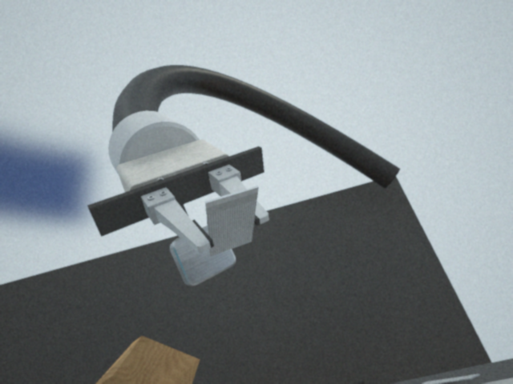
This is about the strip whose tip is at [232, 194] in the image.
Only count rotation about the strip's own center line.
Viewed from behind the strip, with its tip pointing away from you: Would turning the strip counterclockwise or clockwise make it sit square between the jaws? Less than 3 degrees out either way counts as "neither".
clockwise
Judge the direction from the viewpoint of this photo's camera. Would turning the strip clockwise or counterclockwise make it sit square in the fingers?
counterclockwise
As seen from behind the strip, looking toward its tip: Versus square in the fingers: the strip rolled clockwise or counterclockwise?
counterclockwise
